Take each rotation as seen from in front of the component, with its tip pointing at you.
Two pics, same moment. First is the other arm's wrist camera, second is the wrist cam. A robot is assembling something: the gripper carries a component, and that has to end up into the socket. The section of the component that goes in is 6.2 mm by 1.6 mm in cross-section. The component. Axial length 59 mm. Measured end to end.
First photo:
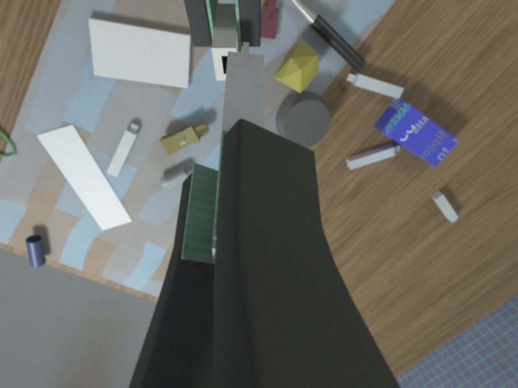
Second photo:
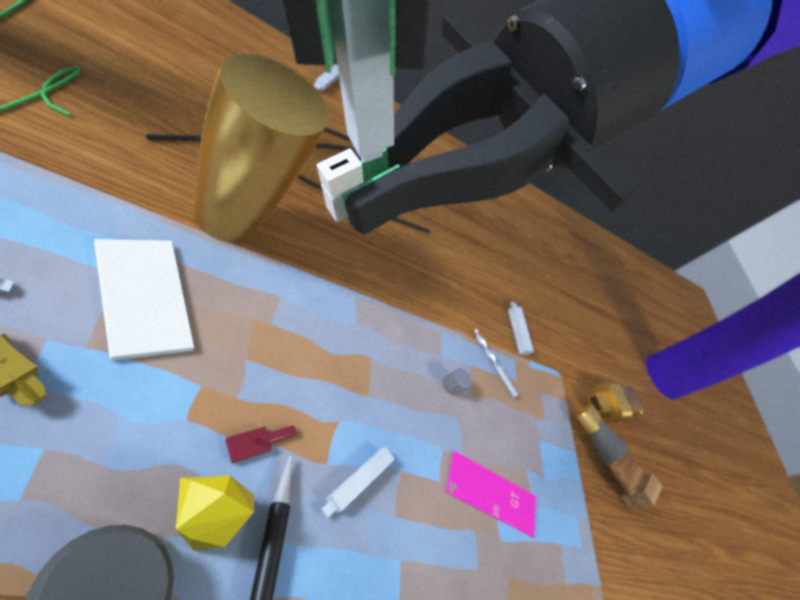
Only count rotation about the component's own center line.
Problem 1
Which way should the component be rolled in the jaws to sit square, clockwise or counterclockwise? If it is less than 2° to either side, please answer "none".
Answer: Counterclockwise

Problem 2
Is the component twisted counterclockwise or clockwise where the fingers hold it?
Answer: Clockwise

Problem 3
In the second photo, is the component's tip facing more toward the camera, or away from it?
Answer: Away
